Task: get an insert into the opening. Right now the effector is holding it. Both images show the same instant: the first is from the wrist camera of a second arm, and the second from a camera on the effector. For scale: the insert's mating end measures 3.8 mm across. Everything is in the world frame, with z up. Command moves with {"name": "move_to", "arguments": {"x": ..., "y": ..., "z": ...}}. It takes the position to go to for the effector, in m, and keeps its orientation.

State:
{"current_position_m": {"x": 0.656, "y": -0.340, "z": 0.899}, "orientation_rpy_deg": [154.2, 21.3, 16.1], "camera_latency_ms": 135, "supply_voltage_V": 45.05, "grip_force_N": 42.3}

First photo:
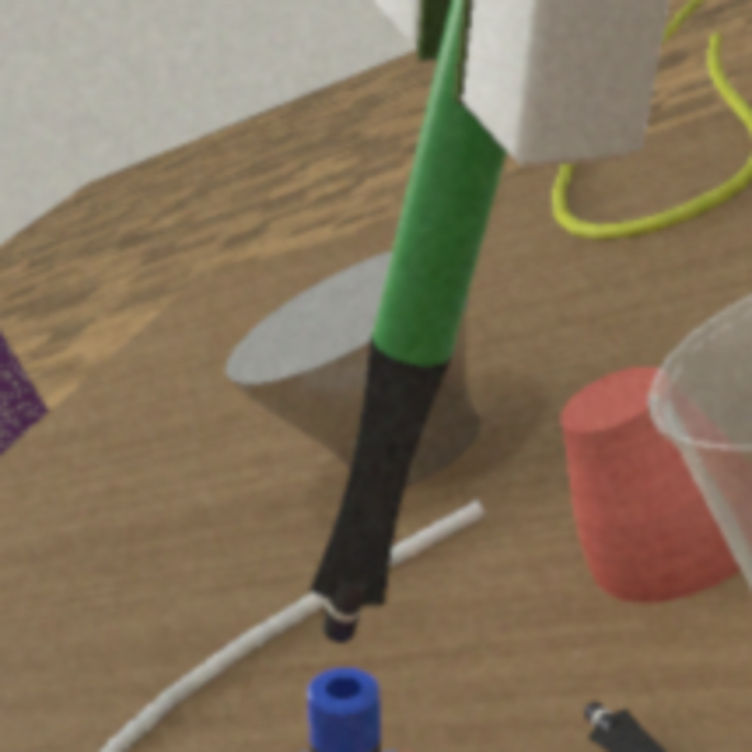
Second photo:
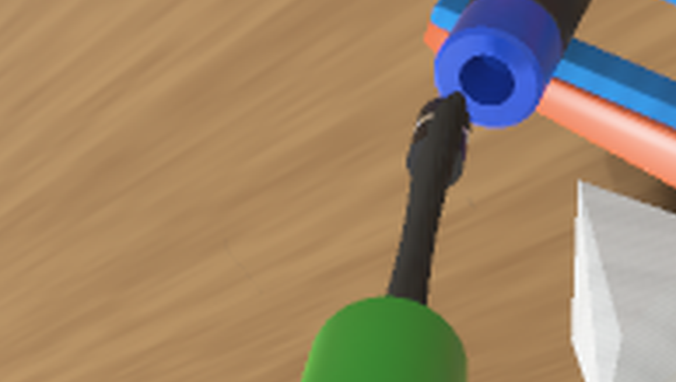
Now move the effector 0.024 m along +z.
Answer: {"name": "move_to", "arguments": {"x": 0.656, "y": -0.340, "z": 0.923}}
